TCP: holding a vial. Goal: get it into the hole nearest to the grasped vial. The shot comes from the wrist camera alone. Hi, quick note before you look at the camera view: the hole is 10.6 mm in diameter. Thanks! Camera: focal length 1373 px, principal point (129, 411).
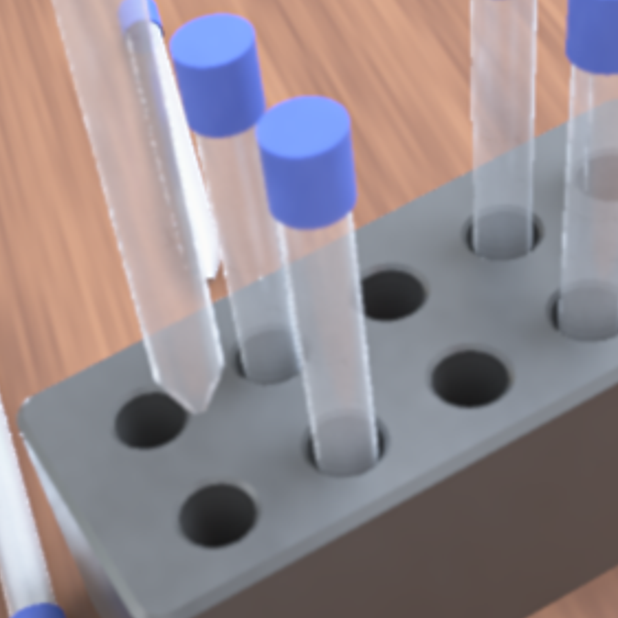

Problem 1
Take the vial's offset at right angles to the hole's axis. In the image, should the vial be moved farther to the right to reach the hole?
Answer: No
